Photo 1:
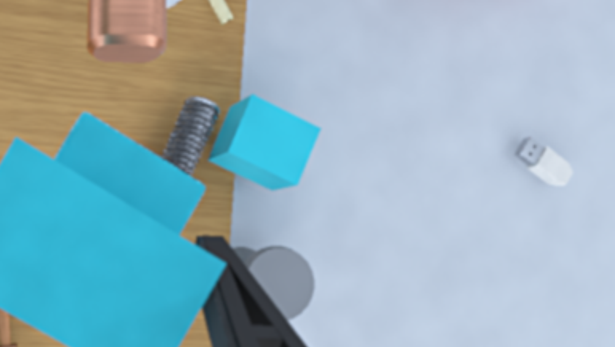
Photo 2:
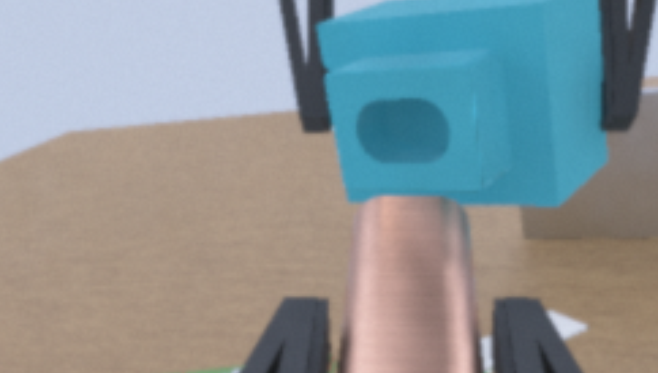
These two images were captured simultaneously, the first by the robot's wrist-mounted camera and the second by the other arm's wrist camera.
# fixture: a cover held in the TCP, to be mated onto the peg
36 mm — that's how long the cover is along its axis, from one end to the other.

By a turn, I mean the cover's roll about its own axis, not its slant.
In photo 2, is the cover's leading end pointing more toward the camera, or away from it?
toward
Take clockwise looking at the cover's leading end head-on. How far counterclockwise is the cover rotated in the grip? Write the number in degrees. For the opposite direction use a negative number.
+9.5
